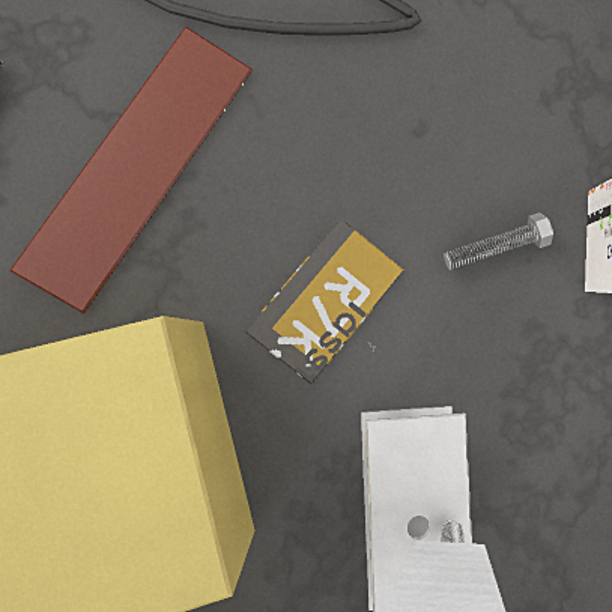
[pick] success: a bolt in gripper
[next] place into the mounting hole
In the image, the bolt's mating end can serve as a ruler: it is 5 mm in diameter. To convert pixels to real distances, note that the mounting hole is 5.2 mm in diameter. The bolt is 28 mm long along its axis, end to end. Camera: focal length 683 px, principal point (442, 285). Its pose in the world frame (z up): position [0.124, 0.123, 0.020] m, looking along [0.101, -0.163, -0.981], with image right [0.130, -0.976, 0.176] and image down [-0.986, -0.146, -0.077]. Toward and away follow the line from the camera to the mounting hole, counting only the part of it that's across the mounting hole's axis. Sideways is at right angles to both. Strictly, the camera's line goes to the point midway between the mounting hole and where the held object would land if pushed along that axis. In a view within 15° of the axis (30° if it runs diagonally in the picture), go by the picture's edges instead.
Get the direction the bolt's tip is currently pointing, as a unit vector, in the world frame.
[0.18, -0.18, -0.97]

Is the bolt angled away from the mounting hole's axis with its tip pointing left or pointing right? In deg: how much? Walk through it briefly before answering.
Tip at (452, 530)
10 mm back along its center line: (451, 551)
If it were straight, that would be at (461, 543)
The difference has a component of 12.4 px left
At about 4.89 px/mm, that's 12.4 / 4.89 = 2.5 mm
Its tail end leans asin(2.5 / 10) = 14° that way, so its tip points right
=> right, 14°

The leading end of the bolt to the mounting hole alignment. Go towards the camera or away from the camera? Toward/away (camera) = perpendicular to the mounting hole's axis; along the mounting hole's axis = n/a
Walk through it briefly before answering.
Tip at (452, 530), mounting hole at (418, 527)
Gap along the axis ≈ 2.6 mm
Pushed straight in, it lands at (450, 527)
Its miss has a component of 17.6 px away from the camera
Scale that way ≈ 4.4 px/mm
Offset = 17.6 / 4.4 = 4.0 mm
=> towards

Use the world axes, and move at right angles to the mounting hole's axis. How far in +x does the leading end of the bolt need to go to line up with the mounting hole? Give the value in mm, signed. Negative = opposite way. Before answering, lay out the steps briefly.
Move right ≈ -6.0 mm, along [0.63, -0.77, 0.00]
Move away from the camera ≈ -4.0 mm, along [-0.77, -0.63, 0.00]
x: -6.0 × 0.63 + -4.0 × -0.77 = -0.7 mm
=> -0.7

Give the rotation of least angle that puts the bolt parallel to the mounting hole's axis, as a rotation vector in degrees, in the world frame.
[11, 10, 0]

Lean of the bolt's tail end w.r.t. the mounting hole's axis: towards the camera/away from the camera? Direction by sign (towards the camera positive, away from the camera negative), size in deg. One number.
-1

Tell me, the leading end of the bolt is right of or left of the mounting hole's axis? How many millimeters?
right, 6.0 mm

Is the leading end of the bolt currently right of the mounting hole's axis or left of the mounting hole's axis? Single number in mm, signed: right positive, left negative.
6.0

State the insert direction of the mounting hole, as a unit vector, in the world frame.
[0.00, 0.00, -1.00]

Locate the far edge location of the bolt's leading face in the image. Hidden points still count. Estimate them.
(458, 539)

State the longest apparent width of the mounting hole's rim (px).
24 px

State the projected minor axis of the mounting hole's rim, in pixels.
23 px

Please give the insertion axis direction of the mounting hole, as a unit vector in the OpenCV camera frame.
[-0.18, 0.08, 0.98]

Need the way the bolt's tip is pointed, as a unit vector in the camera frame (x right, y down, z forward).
[0.03, -0.07, 1.00]

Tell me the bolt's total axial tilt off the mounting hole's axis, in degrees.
15°
